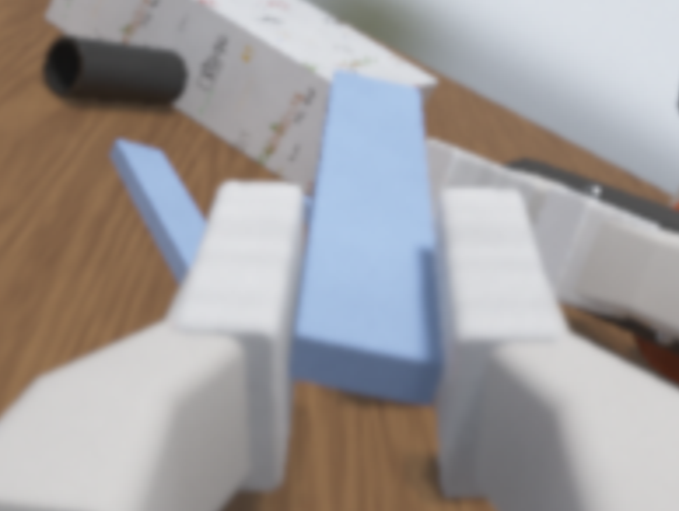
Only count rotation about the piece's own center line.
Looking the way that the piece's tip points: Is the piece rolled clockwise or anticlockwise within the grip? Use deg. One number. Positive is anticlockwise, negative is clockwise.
-12
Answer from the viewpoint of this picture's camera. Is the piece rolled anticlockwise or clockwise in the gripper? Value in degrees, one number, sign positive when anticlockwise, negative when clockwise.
-12
